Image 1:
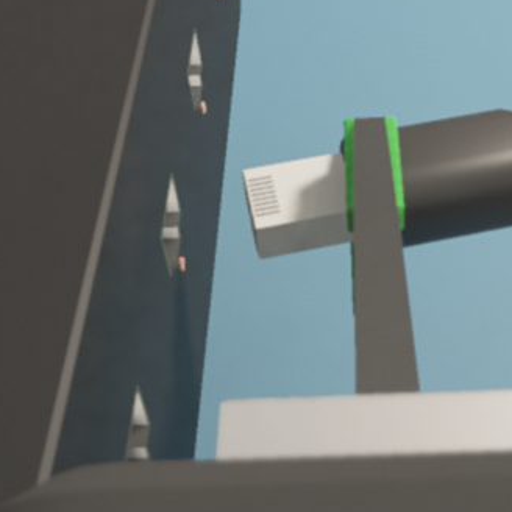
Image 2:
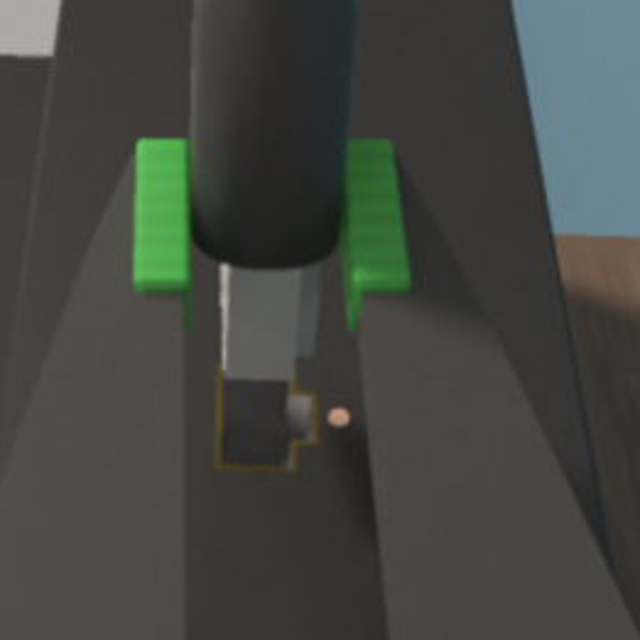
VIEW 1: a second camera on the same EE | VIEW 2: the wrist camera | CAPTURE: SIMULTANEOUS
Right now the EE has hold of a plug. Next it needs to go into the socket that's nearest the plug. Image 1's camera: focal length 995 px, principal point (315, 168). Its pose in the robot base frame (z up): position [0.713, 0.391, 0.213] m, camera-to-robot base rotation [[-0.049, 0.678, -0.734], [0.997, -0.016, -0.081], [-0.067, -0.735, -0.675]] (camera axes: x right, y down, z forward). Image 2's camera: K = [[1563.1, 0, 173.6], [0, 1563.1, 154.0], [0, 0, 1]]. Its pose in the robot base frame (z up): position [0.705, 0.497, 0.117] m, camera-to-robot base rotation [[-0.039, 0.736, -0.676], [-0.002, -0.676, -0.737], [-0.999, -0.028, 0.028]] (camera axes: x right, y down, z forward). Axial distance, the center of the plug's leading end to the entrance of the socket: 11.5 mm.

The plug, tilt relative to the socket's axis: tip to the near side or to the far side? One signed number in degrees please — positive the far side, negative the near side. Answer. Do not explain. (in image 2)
-12
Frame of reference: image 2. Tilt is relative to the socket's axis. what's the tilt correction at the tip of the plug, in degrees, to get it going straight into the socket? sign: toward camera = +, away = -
-12°
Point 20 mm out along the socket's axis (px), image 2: (263, 291)
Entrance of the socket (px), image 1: (170, 224)
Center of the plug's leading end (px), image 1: (250, 214)
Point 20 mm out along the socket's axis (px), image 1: (310, 217)
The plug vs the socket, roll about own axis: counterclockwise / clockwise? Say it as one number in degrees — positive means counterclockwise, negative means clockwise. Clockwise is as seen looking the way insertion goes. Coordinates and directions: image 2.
+2
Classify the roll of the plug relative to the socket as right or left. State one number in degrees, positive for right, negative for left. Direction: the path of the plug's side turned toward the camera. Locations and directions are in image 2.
+2
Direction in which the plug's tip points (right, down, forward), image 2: [-0.02, 0.84, 0.55]
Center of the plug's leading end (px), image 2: (255, 342)
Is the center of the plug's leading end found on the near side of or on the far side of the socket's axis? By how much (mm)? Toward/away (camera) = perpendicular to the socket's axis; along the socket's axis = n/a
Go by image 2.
0.7 mm to the far side
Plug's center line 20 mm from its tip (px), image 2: (265, 173)
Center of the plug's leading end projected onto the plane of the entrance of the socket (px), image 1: (170, 218)
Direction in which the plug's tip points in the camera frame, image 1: [-0.98, 0.18, -0.11]
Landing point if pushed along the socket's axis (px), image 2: (251, 411)
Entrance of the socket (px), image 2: (255, 416)
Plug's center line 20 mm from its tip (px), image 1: (386, 189)
